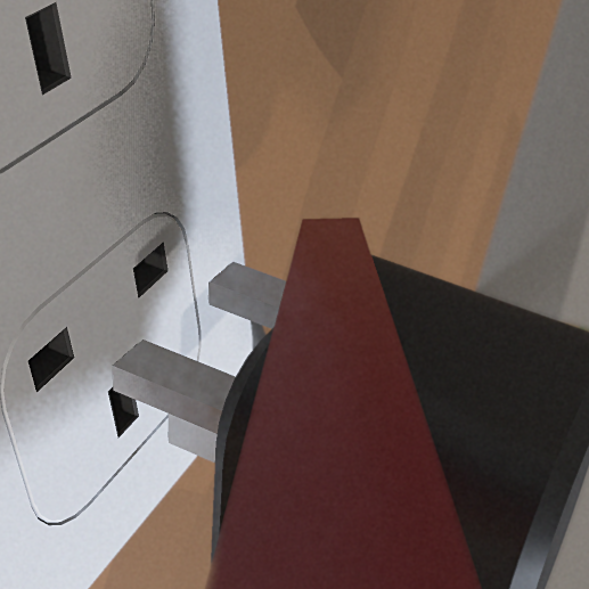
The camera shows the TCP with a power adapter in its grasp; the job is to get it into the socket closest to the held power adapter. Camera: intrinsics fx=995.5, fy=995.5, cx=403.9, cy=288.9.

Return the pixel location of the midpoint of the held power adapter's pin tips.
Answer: (174, 373)
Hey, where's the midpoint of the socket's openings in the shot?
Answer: (115, 365)
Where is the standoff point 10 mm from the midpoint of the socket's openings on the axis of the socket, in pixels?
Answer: (175, 383)
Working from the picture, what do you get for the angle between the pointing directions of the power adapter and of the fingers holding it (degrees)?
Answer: 62.9
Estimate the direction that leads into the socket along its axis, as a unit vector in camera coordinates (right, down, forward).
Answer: [-0.92, -0.23, 0.31]
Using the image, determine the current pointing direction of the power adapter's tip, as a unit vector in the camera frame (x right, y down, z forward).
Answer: [-0.91, -0.33, 0.25]
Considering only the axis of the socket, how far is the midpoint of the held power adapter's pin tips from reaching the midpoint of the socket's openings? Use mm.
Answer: 8.6 mm
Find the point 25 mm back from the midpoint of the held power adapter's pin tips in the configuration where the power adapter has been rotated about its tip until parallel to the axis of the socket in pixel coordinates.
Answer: (333, 422)
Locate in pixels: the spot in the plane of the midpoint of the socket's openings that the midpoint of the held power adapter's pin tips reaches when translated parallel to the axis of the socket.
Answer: (123, 358)
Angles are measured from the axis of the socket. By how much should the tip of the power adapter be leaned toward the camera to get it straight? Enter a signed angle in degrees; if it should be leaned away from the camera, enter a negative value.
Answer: -4.2°
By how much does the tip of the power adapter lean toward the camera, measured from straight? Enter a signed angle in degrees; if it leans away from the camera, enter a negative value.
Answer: 4.2°
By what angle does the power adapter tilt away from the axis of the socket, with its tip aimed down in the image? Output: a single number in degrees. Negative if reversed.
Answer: -4.8
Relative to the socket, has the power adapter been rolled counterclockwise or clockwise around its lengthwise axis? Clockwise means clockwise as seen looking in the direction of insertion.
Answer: clockwise
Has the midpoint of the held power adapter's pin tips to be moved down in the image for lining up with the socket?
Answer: yes
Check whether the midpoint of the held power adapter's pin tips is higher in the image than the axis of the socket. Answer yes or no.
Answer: yes
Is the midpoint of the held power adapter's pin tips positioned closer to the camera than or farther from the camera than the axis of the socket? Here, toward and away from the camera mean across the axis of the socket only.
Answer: farther
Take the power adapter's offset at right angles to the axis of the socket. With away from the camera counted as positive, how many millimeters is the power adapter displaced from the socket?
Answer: 1.3 mm
